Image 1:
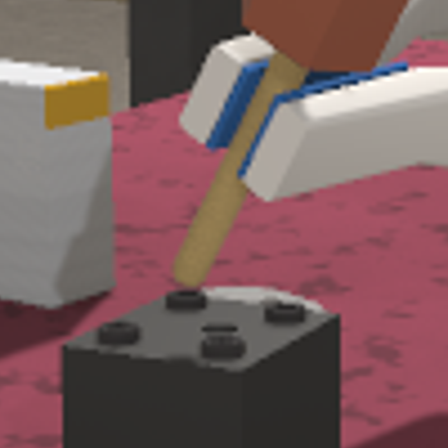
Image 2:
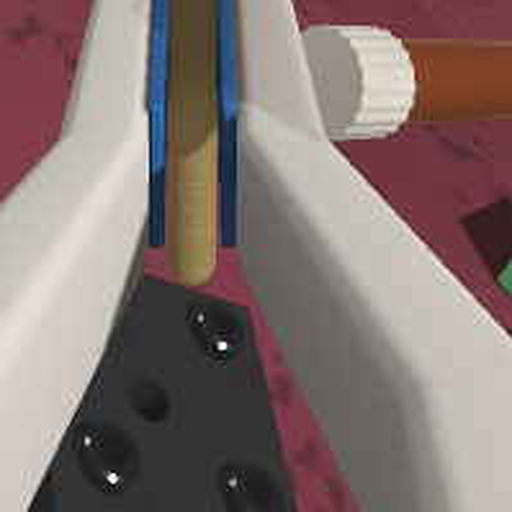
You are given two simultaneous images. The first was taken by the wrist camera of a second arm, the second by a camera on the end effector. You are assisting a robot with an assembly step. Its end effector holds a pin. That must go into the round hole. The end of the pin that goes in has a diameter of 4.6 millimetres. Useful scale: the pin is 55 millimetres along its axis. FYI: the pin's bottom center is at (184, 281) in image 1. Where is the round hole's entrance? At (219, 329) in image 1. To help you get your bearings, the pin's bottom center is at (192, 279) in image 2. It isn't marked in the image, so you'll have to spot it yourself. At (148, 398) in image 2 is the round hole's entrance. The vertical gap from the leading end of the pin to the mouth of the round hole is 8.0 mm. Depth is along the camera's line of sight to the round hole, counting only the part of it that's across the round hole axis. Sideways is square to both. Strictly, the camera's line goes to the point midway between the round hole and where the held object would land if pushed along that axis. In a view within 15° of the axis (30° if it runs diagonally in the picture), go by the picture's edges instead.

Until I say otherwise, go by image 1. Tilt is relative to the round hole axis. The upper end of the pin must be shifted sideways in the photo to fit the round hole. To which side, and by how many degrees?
Left, 22.0°
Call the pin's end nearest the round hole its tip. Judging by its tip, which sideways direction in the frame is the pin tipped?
Left
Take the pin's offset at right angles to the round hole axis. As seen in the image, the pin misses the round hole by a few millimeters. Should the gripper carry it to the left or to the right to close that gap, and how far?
To the right, 5 mm
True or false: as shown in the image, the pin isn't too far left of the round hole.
False
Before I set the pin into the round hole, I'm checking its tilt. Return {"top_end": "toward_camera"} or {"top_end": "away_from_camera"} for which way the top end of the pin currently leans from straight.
{"top_end": "toward_camera"}
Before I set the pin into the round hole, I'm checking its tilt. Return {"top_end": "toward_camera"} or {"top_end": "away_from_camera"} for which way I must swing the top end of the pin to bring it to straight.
{"top_end": "away_from_camera"}
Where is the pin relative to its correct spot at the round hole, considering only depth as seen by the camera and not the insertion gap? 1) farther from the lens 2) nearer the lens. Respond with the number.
2
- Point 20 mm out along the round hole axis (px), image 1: (217, 181)
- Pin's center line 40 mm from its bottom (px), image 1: (304, 34)
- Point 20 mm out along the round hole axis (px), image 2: (260, 240)
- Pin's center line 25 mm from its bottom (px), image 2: (192, 45)
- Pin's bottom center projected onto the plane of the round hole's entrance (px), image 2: (150, 339)
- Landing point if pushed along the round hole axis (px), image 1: (185, 341)
